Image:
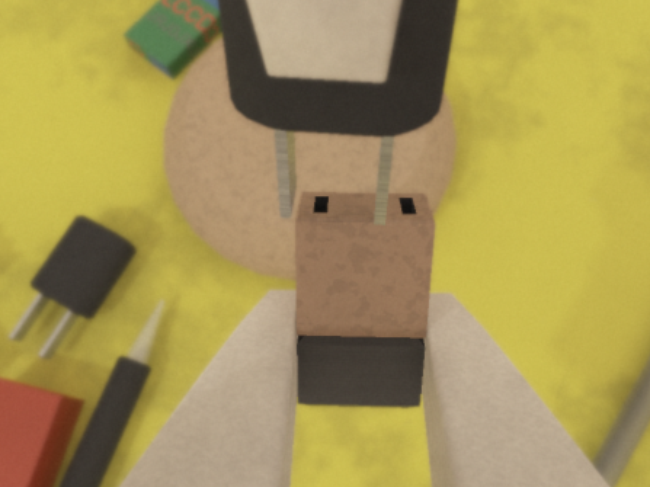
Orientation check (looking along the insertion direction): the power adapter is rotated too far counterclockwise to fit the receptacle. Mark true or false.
False

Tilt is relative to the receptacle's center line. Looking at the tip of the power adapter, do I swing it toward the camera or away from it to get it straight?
Toward

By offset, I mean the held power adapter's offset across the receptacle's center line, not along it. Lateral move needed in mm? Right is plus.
4.3 mm

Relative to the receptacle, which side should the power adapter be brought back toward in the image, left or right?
Right

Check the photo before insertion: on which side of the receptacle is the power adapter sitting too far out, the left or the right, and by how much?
The left, 4.3 mm

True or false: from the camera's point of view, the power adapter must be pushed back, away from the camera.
True

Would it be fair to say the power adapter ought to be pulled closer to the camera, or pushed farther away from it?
pushed
